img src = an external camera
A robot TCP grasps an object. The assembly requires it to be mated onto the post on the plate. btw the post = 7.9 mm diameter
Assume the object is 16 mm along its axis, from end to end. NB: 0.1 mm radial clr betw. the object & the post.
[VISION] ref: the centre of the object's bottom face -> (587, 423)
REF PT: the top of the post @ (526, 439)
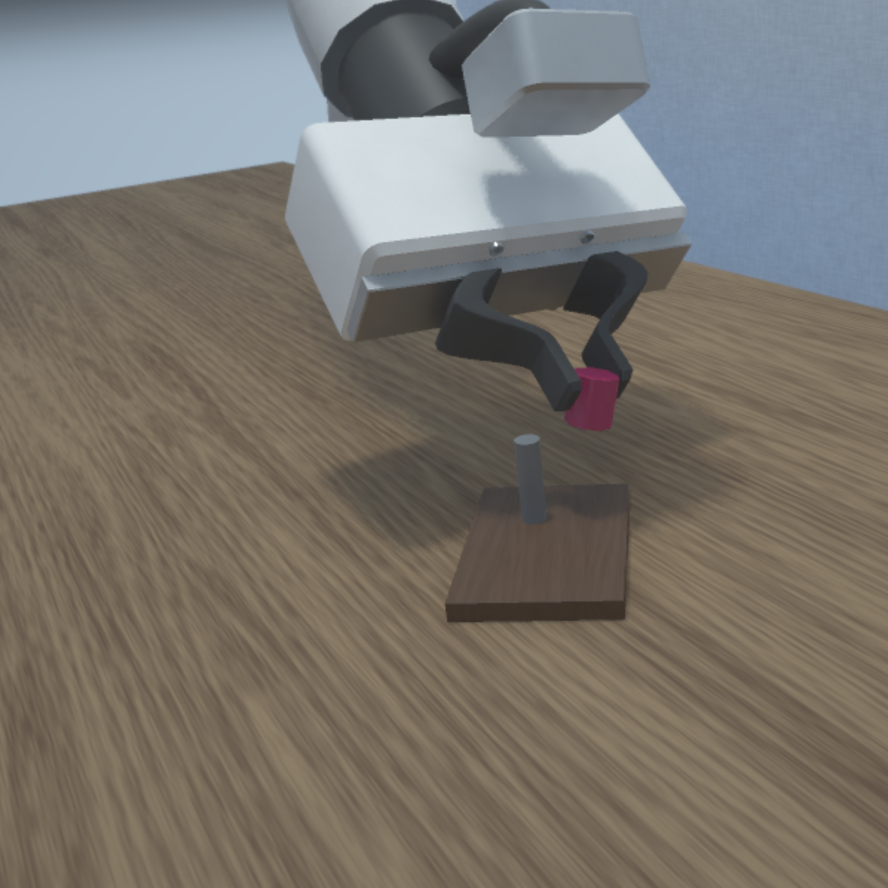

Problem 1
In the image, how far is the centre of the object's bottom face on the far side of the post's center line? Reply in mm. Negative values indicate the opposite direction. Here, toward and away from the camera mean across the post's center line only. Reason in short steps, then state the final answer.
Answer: Bottom at (587, 423), post at (526, 439)
Gap along the axis ≈ 1.8 mm
Pushed straight on, it lands at (588, 428)
Its miss has a component of 5.6 px to the far side
Scale that way ≈ 1.26 px/mm
Offset = 5.6 / 1.26 = 4.4 mm
=> 4.4
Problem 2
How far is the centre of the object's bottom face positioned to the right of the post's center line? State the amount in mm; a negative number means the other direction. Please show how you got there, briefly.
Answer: Bottom at (587, 423), post at (526, 439)
Gap along the axis ≈ 1.8 mm
Pushed straight on, it lands at (588, 428)
Its miss has a component of 62.1 px right
Scale that way ≈ 3.24 px/mm
Offset = 62.1 / 3.24 = 19.2 mm
=> 19.2
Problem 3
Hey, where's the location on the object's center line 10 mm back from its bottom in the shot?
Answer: (592, 392)
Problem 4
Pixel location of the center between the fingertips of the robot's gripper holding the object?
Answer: (596, 395)
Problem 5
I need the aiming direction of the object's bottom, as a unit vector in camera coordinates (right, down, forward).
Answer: [-0.13, 0.95, 0.28]
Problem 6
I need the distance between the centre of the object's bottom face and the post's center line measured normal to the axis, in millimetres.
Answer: 19.7
